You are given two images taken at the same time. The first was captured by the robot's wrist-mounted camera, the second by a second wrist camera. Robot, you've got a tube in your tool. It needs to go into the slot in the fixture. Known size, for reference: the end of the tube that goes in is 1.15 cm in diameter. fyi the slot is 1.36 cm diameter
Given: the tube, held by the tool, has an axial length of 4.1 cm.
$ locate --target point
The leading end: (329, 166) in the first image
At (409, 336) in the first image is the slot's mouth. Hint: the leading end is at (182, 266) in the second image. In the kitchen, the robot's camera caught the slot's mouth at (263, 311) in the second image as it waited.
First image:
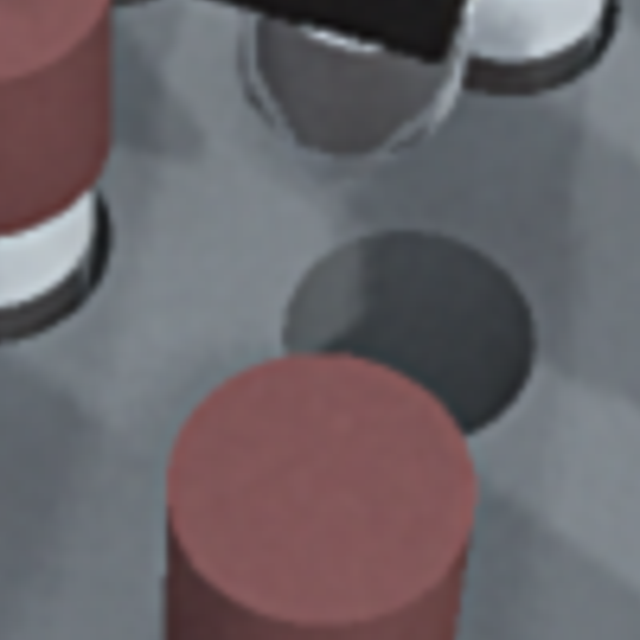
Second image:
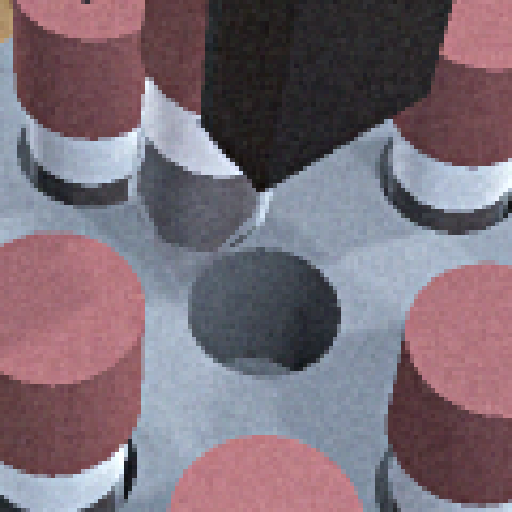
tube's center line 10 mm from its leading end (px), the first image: (348, 63)
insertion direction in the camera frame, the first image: [-0.06, 0.64, 0.77]
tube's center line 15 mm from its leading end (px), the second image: (206, 158)
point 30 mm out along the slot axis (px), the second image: (289, 93)
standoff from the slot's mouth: 7 mm
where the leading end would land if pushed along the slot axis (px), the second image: (179, 314)
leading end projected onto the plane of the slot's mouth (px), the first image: (323, 243)
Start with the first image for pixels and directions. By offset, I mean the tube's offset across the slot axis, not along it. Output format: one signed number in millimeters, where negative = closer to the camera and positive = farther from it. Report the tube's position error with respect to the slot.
5
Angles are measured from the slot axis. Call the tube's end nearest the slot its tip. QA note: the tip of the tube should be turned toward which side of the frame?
Right
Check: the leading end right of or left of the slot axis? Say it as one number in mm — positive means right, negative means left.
-5
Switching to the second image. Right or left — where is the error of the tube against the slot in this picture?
Left
